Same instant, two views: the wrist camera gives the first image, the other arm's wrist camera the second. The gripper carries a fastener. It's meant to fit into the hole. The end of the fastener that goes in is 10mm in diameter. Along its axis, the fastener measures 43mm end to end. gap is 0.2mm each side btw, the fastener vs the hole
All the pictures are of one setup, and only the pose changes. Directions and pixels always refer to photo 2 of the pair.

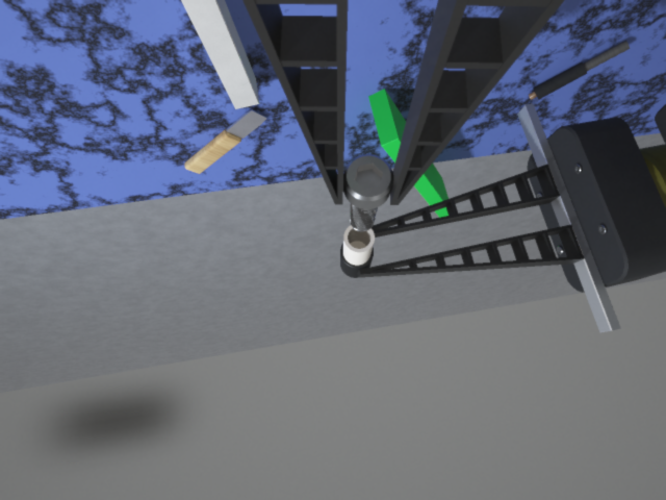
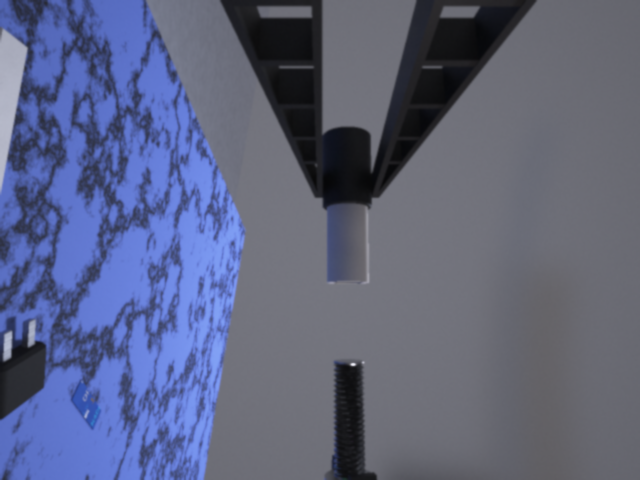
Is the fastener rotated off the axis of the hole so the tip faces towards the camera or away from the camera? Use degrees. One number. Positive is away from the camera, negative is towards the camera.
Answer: 0

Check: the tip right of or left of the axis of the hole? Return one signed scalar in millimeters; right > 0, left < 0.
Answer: 0.0

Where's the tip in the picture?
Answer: [348, 360]

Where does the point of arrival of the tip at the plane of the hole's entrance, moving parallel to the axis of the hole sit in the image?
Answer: [347, 282]

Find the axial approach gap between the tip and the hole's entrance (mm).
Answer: 24.7

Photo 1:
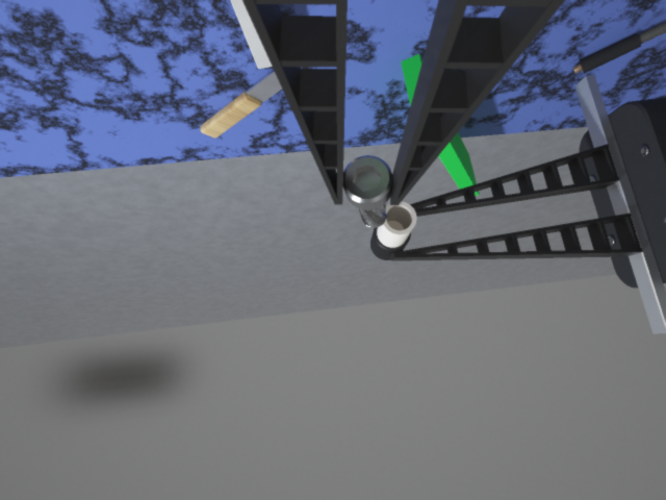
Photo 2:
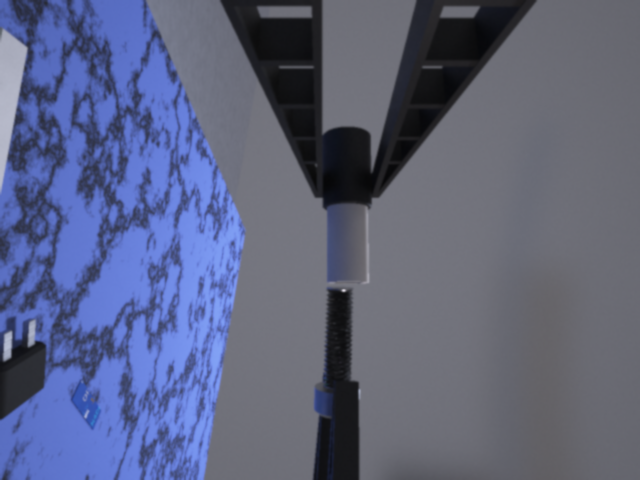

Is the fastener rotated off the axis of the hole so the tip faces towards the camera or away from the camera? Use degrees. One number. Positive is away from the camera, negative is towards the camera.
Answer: -7

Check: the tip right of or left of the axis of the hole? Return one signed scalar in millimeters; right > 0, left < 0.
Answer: -2.6

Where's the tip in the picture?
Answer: [340, 287]

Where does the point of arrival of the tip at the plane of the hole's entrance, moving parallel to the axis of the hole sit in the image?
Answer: [340, 284]

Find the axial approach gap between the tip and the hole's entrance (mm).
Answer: 1.0
